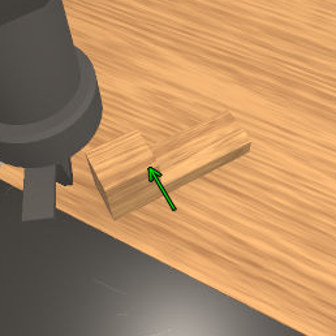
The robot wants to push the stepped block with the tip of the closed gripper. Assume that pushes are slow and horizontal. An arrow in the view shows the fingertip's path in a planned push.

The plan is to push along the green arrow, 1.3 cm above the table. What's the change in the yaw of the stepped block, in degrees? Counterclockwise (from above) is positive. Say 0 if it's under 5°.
-17
